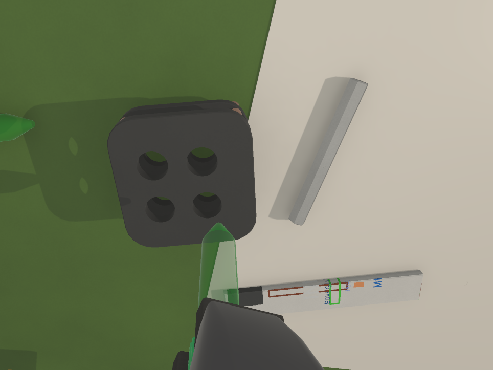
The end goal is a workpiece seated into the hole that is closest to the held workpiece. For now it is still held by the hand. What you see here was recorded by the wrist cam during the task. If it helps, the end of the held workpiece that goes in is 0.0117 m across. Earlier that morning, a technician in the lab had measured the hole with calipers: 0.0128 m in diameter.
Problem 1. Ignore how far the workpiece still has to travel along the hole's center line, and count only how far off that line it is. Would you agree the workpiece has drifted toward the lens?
Yes
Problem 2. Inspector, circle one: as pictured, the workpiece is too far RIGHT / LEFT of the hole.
Right
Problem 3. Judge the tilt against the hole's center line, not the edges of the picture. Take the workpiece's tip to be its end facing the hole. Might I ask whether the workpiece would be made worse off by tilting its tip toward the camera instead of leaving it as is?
Yes
